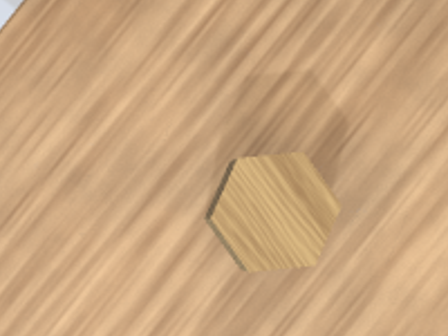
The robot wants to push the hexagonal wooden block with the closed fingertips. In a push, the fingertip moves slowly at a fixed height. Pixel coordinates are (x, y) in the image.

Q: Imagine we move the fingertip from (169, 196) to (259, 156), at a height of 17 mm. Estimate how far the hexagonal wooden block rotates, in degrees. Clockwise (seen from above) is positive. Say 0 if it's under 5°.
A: 27
